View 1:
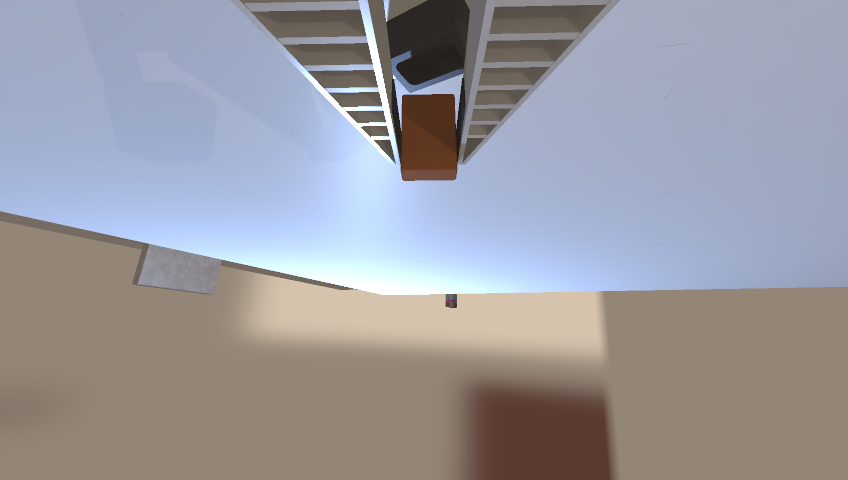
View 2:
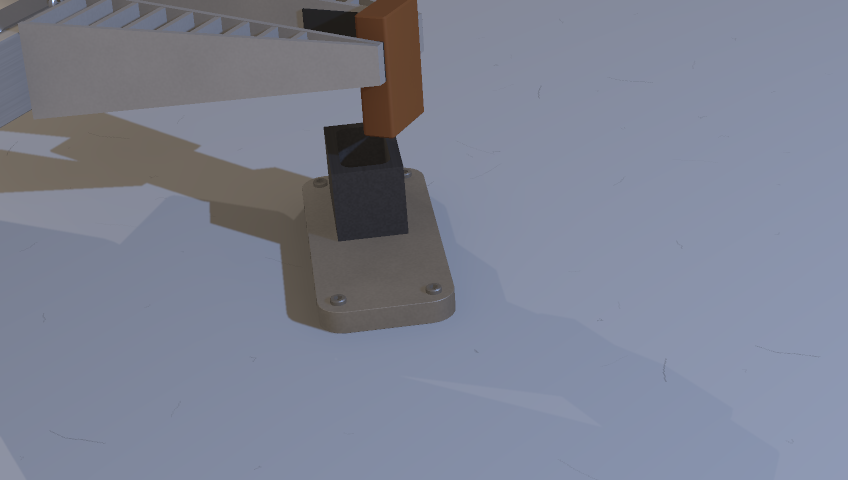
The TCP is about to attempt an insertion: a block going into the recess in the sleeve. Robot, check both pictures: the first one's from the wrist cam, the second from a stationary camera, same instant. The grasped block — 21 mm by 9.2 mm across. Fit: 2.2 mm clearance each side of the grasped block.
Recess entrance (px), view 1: (429, 65)
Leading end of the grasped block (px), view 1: (428, 101)
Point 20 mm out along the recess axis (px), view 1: (427, 110)
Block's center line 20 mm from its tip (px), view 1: (428, 144)
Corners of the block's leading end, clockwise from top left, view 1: (403, 94), (453, 93), (452, 107), (404, 108)
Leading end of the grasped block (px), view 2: (394, 124)
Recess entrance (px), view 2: (362, 146)
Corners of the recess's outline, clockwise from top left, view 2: (334, 129), (382, 124), (391, 163), (341, 168)
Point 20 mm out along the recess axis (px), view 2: (356, 79)
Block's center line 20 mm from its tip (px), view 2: (389, 54)
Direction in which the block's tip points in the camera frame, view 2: [0.06, 0.91, 0.42]
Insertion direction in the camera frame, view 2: [0.06, 0.88, 0.47]
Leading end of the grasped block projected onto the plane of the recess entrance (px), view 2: (396, 150)
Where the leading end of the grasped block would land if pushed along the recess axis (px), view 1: (429, 84)
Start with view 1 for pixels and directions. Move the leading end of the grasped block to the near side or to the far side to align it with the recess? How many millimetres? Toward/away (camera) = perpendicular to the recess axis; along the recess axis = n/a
10.5 mm to the near side
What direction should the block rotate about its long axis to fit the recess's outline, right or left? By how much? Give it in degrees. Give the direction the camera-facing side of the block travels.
30 degrees left
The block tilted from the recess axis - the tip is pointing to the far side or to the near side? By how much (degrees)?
1 degree to the far side
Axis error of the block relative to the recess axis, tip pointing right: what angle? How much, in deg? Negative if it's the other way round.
-3
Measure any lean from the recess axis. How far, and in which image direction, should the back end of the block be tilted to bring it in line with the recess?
3° to the left
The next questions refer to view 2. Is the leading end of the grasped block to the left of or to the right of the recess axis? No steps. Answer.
Right
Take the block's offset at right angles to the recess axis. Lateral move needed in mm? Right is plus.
-9.3 mm
